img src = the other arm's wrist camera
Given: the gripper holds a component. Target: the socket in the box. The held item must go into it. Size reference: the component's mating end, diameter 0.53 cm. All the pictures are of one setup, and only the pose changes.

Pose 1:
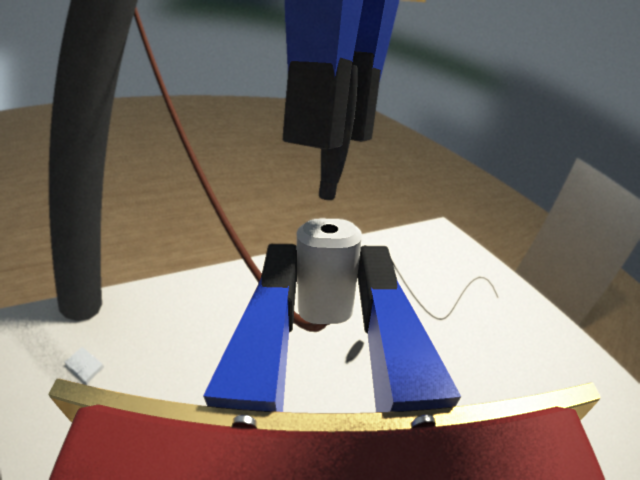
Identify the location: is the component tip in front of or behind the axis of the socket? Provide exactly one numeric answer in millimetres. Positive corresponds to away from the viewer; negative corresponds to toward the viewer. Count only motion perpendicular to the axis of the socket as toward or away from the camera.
1
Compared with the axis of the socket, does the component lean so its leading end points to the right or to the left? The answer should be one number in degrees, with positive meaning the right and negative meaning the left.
-6.2
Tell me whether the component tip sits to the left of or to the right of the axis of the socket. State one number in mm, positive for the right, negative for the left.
-1
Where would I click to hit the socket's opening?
(329, 228)
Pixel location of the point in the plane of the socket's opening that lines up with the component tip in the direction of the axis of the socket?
(325, 226)

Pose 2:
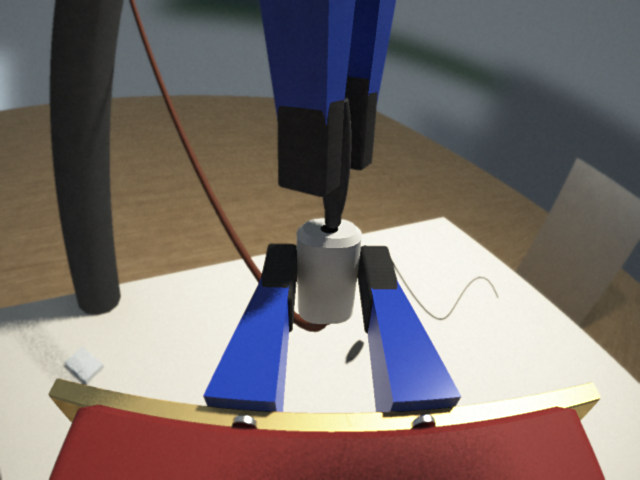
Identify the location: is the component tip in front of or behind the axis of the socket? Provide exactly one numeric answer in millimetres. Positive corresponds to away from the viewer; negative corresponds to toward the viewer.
1
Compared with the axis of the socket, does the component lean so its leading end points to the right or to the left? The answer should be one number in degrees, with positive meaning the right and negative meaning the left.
0.4
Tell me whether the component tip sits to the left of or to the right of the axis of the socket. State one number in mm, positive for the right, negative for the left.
1
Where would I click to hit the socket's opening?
(329, 228)
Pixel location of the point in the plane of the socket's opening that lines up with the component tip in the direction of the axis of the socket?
(332, 227)
